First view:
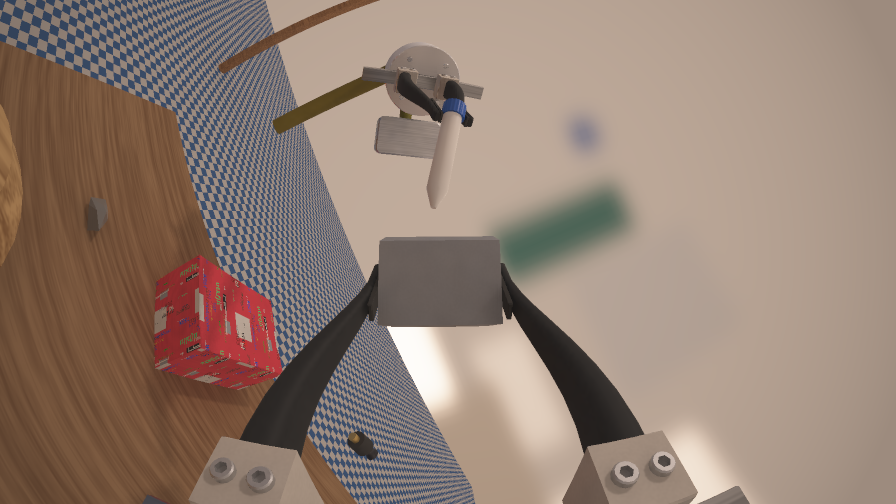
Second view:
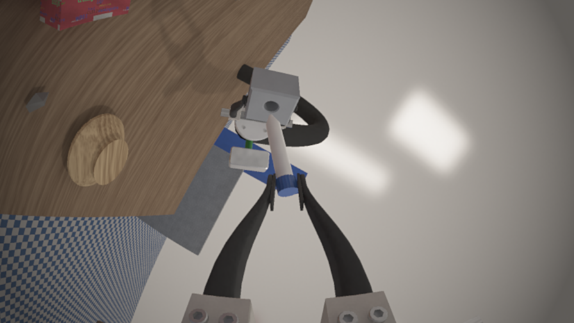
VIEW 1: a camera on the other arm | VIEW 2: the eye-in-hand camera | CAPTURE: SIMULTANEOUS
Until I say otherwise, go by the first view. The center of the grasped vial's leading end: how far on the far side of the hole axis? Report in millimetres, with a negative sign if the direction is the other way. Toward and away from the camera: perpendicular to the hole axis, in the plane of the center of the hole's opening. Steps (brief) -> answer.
The first view: tip at (433, 207), hole at (439, 249)
The second view: tip at (270, 115), hole at (270, 107)
Let g be the gap along the axis, d the offset away from the first view's camera, and s the offset to the right in the first view
s ≈ -2.8 mm
In the first view it looks 21.9 mm out along the axis: 0.97 g - 0.23 d = 21.9
In the second view it looks 7.1 mm out along the axis: 0.7 g - 0.7 d + 0.13 s = 7.1
Solving: g = 26.3 mm, d = 15.6 mm
Answer: 15.6
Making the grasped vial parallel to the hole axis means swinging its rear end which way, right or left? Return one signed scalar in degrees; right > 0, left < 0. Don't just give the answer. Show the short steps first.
Tip at (433, 207)
50 mm back along its center line: (449, 131)
If it were straight, that would be at (433, 127)
The difference has a component of 15.8 px right
At about 1.73 px/mm, that's 15.8 / 1.73 = 9.1 mm
Its rear end leans asin(9.1 / 50) = 10° that way, so its tip points left
Answer: -10
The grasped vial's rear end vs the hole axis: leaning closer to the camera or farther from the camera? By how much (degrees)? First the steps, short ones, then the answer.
Tip at (433, 207)
50 mm back along its center line: (449, 131)
If it were straight, that would be at (433, 127)
The difference has a component of 2.9 px farther from the camera
At about 0.93 px/mm, that's 2.9 / 0.93 = 3.1 mm
Its rear end leans asin(3.1 / 50) = 4° that way, so its tip points closer to the camera
Answer: 4° farther
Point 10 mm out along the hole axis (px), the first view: (439, 228)
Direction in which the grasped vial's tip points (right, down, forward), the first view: [-0.17, 0.94, -0.29]
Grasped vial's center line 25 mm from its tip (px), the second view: (276, 138)
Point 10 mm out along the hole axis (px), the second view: (270, 114)
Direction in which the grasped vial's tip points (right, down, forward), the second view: [-0.20, -0.83, 0.52]
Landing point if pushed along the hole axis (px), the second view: (271, 94)
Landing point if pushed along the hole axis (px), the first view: (433, 257)
